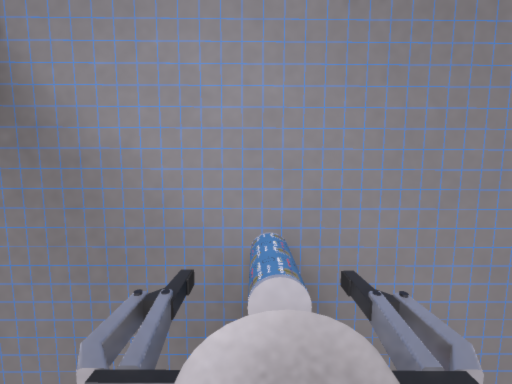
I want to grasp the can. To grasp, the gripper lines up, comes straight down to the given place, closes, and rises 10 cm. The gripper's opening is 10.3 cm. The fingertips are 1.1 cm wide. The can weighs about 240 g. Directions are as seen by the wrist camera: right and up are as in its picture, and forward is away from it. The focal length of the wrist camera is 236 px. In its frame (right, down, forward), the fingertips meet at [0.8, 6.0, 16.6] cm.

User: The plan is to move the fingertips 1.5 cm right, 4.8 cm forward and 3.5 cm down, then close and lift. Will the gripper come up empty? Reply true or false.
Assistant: false

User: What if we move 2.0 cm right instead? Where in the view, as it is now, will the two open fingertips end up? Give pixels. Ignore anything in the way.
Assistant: [222, 277] and [368, 278]

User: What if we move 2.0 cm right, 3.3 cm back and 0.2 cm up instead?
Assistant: [215, 294] and [397, 296]
